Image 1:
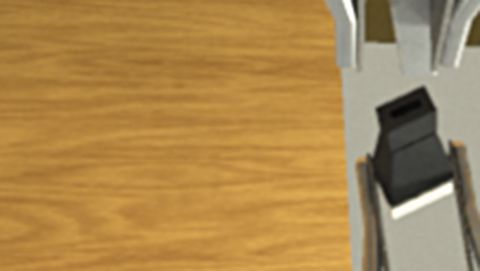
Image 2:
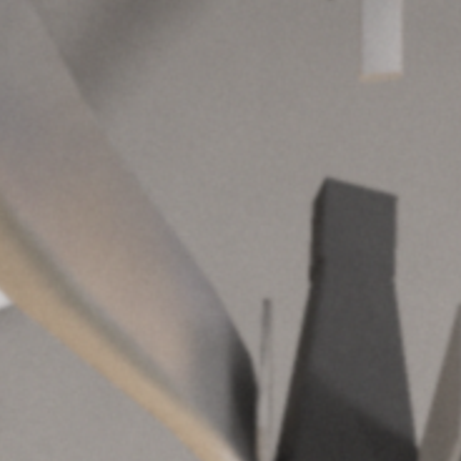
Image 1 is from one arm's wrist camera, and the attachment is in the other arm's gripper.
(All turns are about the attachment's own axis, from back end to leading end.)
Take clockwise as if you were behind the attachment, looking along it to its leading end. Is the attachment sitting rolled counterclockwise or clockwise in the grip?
Clockwise
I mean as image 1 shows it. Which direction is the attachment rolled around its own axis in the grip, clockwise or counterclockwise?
Counterclockwise
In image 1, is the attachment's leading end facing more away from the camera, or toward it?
Toward
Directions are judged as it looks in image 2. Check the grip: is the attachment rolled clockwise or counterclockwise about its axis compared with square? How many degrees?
Clockwise, 17°
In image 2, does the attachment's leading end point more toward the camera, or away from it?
Away
